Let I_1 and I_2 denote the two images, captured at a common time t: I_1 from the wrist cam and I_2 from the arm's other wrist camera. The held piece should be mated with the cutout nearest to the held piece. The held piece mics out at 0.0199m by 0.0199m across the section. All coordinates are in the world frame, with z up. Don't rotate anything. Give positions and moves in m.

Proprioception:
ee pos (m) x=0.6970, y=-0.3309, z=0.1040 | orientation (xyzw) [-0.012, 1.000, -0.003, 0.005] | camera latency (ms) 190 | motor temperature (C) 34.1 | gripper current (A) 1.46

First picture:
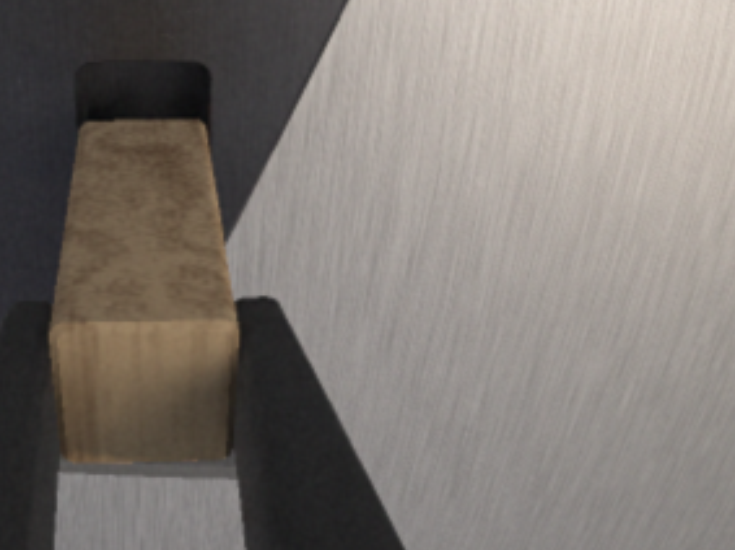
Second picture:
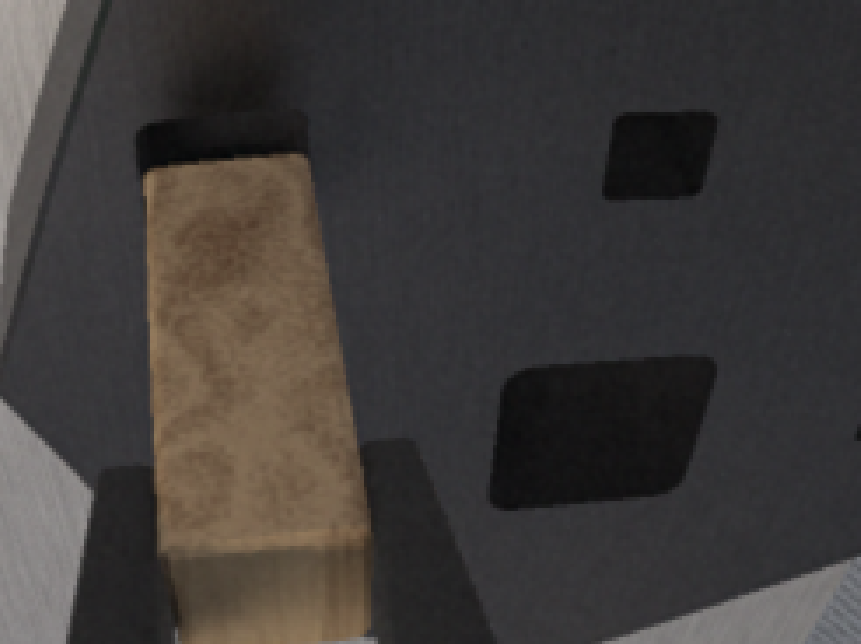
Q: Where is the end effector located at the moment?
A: x=0.6970, y=-0.3309, z=0.1040

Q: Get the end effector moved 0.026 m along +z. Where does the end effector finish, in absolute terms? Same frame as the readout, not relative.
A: x=0.6970, y=-0.3309, z=0.1300
